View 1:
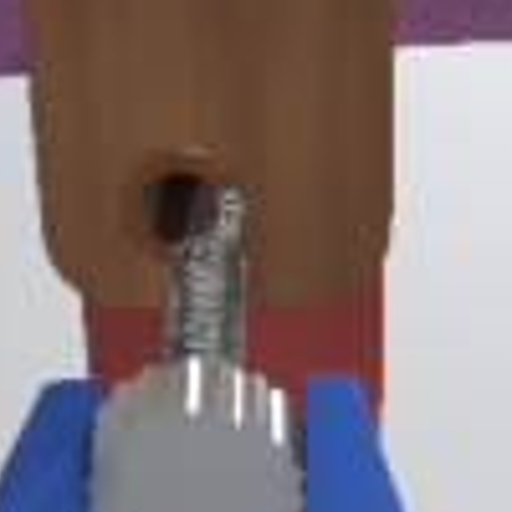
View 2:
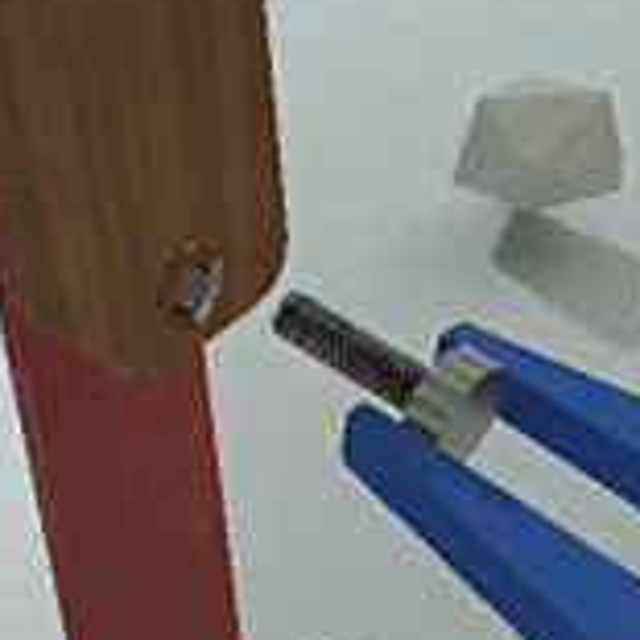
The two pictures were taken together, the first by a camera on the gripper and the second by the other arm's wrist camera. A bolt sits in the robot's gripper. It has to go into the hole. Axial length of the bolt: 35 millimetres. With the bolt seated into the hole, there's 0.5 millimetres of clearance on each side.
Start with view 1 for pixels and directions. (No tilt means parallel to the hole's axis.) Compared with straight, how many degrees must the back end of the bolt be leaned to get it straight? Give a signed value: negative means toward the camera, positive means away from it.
-11°
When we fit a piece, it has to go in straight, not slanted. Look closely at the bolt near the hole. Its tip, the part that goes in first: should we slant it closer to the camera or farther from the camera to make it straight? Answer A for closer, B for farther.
B
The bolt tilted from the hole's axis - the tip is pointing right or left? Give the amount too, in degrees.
left, 3°
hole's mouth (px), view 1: (180, 209)
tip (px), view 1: (206, 264)
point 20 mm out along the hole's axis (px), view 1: (165, 281)
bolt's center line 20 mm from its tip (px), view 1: (200, 386)
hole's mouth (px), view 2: (193, 289)
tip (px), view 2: (285, 311)
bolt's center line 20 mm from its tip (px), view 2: (390, 375)
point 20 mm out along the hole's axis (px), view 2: (291, 332)
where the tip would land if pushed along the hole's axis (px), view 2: (210, 278)
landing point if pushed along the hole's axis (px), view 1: (215, 210)
